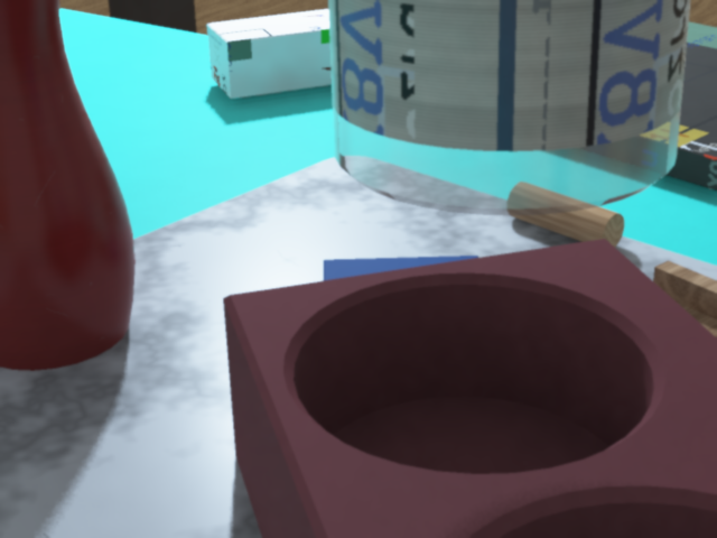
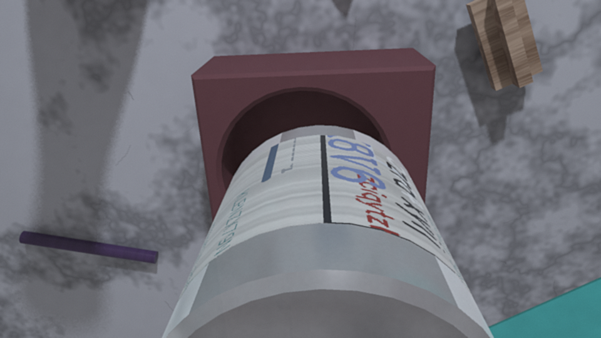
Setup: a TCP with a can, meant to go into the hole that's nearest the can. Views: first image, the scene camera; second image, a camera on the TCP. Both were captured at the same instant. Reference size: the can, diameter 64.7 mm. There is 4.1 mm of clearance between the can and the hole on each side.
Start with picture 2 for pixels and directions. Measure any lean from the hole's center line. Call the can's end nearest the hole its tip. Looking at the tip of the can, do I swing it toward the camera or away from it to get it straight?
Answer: Toward
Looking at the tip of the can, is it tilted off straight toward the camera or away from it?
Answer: Away
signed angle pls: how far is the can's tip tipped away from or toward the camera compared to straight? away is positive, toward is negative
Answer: +2.4°
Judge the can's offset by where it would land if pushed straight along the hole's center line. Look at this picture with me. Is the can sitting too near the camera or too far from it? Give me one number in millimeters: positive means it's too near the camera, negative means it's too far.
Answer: +4.3 mm
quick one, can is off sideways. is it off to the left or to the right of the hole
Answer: to the right
